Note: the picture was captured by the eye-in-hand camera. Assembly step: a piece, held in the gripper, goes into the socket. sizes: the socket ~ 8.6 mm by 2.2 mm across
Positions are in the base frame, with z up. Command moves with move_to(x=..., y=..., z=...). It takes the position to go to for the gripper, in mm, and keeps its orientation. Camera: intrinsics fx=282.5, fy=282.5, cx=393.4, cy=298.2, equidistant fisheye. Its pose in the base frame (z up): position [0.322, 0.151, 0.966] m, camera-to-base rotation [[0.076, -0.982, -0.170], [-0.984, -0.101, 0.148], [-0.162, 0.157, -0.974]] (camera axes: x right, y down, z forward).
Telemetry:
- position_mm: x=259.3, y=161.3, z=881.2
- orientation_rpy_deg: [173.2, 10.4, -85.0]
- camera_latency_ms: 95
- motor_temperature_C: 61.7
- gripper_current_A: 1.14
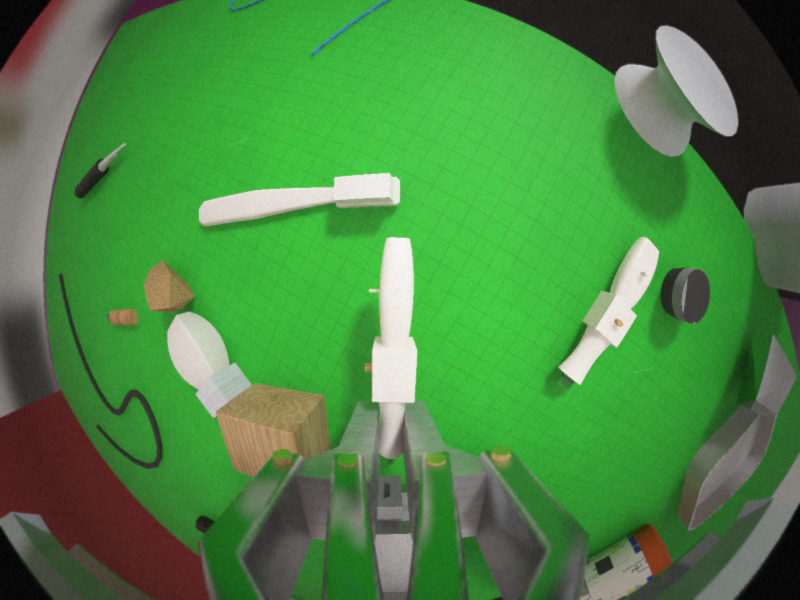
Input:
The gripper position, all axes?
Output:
x=259.3, y=161.3, z=881.2
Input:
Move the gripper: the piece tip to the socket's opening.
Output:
move_to(x=253.2, y=160.3, z=891.7)
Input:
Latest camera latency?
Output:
95 ms
